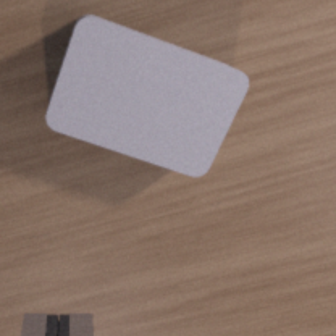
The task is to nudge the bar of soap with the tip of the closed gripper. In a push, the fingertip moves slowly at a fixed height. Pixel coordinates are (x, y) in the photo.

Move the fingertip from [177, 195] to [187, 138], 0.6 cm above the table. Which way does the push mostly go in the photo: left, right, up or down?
up

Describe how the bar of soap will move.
It slides, and turns counterclockwise by about 15° (seen from above).
